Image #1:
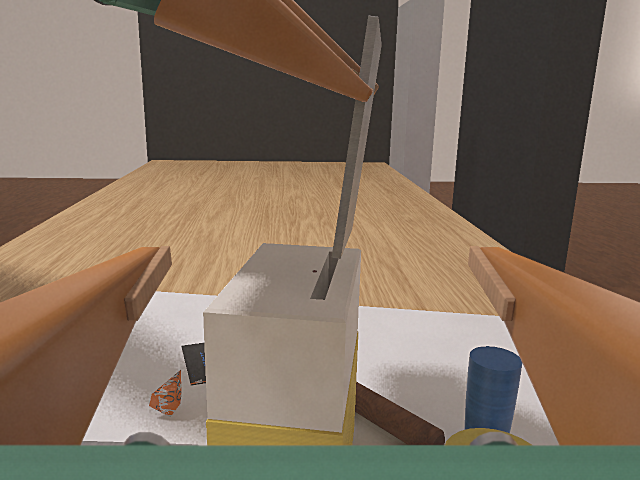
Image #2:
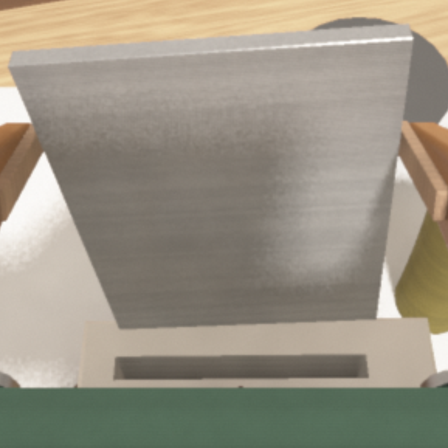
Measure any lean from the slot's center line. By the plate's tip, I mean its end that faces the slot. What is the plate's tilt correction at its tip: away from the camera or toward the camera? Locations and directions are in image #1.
The tip needs 3° away from the camera.
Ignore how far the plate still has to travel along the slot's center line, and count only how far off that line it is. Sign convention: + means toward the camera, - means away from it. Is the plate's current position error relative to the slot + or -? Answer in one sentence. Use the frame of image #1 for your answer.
The error is +.
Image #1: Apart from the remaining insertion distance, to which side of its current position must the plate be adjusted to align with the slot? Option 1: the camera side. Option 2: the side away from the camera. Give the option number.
2
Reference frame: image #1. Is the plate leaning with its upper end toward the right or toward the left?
Its upper end is leaning toward the right.
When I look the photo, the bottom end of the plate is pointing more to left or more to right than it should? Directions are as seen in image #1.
left
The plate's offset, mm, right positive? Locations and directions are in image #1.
6.6 mm
